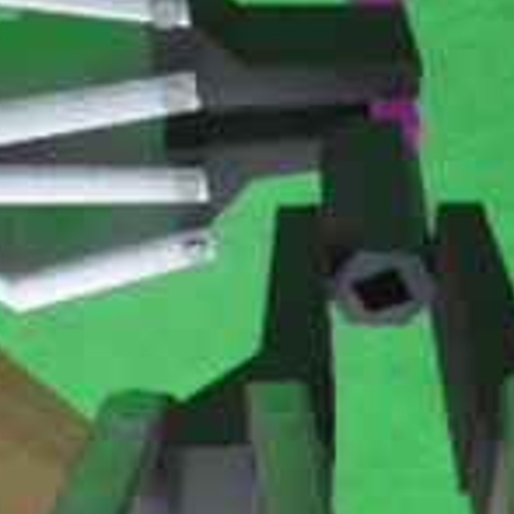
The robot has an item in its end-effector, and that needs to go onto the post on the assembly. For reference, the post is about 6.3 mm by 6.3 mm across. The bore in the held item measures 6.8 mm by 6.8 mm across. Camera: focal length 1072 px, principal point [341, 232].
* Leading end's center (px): [368, 151]
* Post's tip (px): [400, 142]
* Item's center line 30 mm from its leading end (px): [381, 287]
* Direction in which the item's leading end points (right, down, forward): [-0.04, -0.66, 0.75]
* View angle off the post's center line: 40.8 degrees
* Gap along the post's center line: 2 mm
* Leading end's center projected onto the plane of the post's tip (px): [367, 144]

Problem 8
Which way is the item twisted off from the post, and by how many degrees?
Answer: Counterclockwise, 24.5°

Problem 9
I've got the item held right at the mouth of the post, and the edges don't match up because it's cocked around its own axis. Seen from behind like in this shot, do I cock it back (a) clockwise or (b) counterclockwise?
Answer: a

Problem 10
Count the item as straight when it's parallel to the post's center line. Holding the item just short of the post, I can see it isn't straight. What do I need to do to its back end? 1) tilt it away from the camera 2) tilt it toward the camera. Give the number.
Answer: 1

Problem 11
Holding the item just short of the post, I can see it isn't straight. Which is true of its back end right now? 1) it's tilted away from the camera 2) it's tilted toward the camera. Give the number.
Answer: 2
